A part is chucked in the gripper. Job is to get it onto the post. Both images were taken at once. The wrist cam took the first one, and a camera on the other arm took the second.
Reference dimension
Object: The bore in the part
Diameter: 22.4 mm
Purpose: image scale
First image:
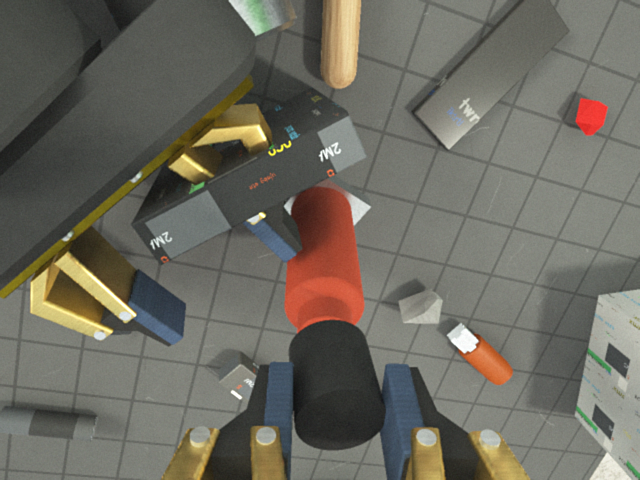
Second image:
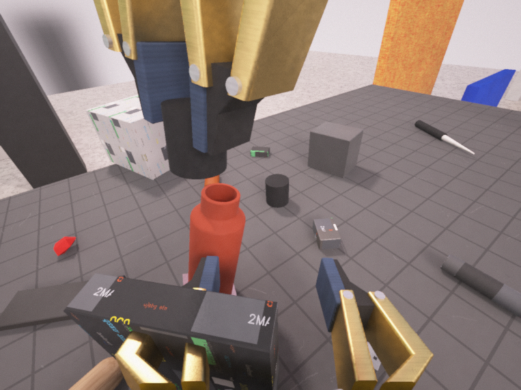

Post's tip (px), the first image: (325, 337)
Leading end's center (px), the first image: (328, 349)
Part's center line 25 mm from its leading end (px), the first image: (339, 413)
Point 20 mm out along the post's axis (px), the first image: (327, 380)
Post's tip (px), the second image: (221, 192)
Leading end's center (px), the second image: (198, 166)
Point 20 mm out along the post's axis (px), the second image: (224, 161)
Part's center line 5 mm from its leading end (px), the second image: (198, 156)
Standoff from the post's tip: 22.1 mm
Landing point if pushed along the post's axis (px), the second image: (196, 204)
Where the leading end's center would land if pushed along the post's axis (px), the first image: (326, 303)
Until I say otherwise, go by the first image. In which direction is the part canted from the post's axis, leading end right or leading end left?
Left
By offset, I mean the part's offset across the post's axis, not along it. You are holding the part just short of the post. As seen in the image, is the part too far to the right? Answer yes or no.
Yes
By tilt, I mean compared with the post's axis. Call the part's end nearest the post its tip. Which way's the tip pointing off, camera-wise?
Away from the camera.
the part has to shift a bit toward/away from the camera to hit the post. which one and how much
away, 17.9 mm
